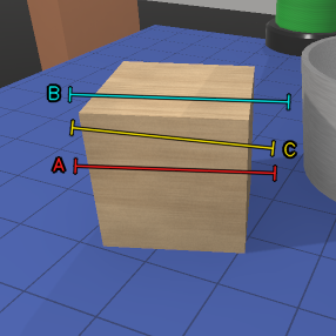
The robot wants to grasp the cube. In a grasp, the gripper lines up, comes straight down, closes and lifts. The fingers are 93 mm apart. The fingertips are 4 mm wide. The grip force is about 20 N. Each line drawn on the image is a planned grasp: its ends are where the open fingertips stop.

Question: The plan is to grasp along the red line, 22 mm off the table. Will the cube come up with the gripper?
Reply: Yes.
